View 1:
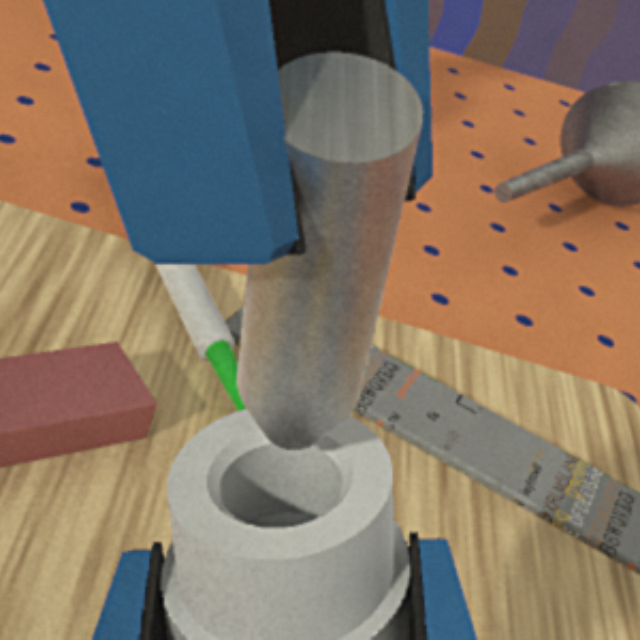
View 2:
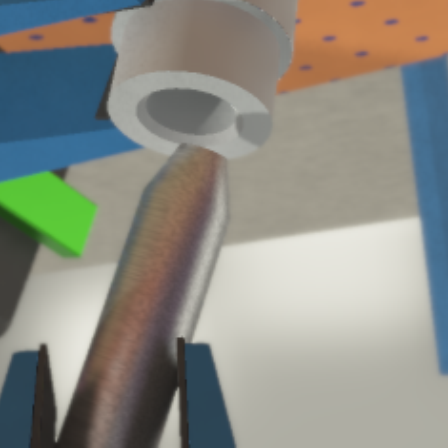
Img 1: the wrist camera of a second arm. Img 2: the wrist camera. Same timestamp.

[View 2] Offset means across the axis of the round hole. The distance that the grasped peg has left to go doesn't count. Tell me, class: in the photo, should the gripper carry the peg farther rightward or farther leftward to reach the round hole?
It should carry it farther leftward.
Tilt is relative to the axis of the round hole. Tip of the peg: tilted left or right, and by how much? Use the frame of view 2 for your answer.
Right by 9°
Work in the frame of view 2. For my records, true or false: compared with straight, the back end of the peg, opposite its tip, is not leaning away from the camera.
False
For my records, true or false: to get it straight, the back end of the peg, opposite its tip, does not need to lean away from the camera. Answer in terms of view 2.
True
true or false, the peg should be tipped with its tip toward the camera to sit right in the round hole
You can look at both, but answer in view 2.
false
